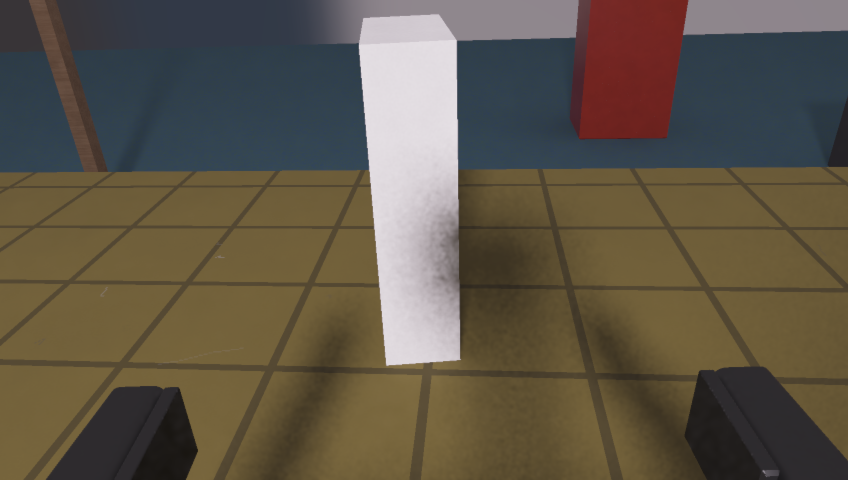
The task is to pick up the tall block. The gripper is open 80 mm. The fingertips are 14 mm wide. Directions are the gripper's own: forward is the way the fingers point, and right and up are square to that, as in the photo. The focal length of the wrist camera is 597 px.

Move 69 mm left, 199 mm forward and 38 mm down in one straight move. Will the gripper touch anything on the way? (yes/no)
yes

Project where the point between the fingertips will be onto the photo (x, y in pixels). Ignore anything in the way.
(288, 179)

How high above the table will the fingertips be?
29 mm

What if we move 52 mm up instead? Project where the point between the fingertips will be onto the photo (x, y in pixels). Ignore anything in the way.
(427, 86)

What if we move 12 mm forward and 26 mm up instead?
(432, 233)

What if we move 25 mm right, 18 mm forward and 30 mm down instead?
(560, 452)

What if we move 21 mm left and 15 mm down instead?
(320, 478)

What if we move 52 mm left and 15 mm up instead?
(88, 347)

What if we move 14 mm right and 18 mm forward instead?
(510, 339)
